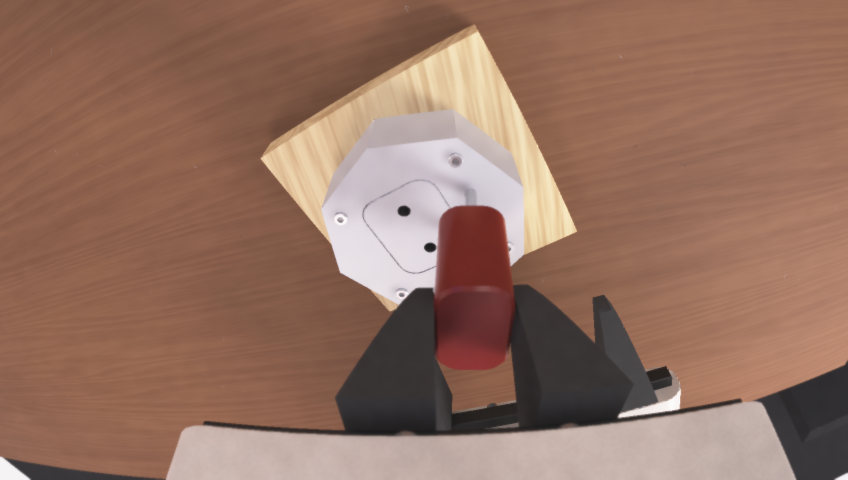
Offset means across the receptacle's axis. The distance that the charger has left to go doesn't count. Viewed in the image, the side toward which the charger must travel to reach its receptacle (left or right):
Left

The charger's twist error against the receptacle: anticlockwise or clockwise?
The twist error is clockwise.

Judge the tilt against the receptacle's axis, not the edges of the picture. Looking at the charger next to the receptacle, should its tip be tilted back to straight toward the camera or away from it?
Its tip should be tilted back away from the camera.

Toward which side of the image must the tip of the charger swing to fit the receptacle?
Left

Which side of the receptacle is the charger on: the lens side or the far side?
the lens side

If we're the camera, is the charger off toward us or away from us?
toward us

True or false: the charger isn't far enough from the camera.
True
